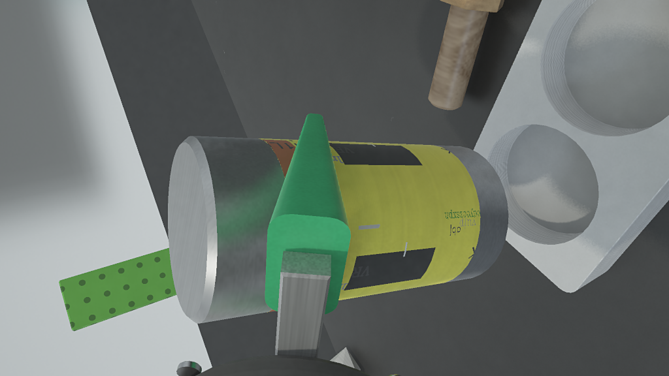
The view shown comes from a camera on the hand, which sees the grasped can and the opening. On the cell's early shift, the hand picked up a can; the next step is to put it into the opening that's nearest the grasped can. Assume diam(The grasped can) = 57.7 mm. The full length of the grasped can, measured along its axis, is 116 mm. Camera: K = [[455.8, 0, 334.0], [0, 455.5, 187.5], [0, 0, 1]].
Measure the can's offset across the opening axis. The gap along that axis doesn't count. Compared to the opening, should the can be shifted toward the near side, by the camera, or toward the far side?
Toward the near side, 5 mm.
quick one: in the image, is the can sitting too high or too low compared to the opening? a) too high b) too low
a
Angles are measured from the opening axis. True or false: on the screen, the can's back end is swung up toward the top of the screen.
True
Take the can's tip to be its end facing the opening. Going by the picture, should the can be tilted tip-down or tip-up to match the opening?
tip-up
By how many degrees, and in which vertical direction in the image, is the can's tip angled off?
12° down
